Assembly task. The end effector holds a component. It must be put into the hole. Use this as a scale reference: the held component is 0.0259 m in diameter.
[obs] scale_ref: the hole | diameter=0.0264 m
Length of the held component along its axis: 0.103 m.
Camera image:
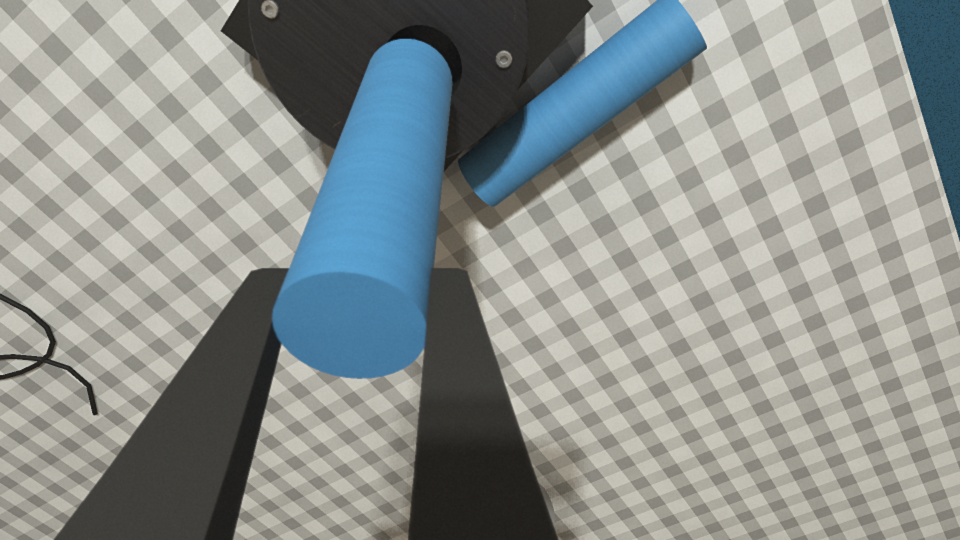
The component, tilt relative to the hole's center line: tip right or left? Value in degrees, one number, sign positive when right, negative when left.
-1
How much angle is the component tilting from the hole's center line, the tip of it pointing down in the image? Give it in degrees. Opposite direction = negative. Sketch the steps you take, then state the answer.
Tip at [409, 82]
50 mm back along its center line: [389, 167]
If it were straight, that would be at [380, 134]
The difference has a component of 33.9 px down in the image
At about 4.11 px/mm, that's 33.9 / 4.11 = 8.2 mm
Its tail end leans asin(8.2 / 50) = 9° that way, so its tip points up in the image
Final answer: -9
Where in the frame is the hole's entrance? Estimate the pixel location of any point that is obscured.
[421, 68]
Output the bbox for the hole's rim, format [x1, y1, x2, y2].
[381, 25, 461, 108]
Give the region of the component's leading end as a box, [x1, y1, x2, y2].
[366, 39, 452, 121]
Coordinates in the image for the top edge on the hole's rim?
[419, 25]
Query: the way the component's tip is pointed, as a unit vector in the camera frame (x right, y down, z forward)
[0.00, -0.64, 0.76]
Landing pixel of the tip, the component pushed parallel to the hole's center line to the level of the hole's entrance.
[416, 70]
